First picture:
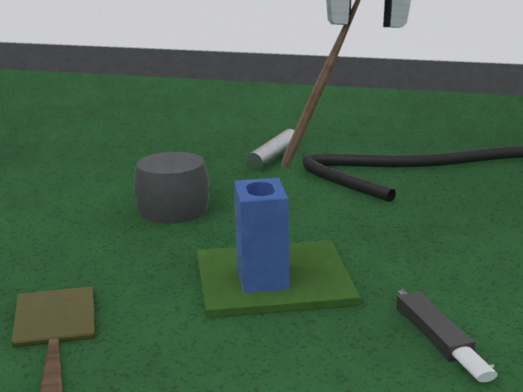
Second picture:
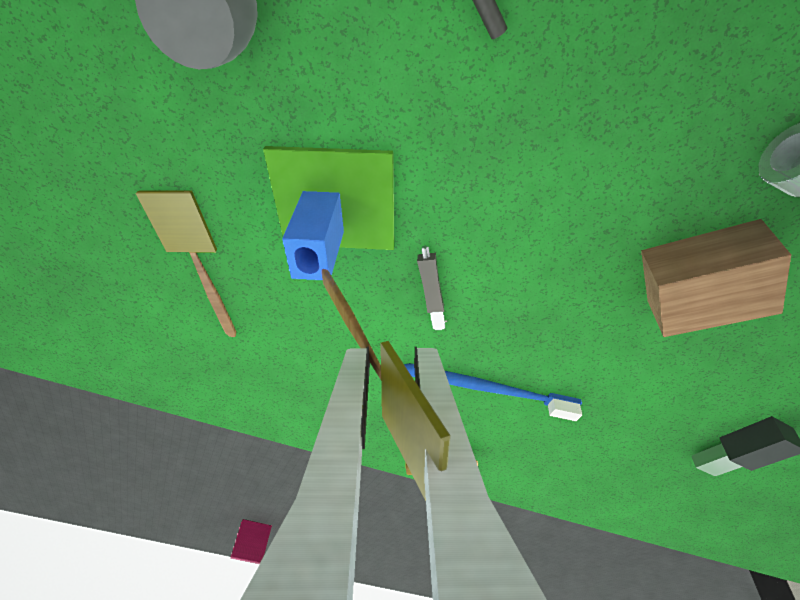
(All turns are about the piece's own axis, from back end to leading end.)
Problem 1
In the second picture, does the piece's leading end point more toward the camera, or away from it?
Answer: away
